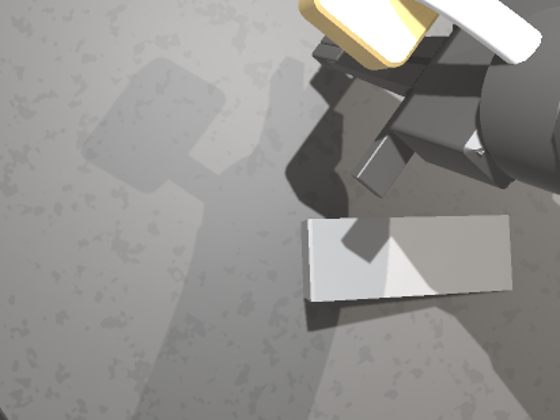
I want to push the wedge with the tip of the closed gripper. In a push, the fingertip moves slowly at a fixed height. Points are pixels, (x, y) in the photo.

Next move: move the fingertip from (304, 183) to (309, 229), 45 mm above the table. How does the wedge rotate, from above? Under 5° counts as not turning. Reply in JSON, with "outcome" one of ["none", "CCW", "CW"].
{"outcome": "CCW"}
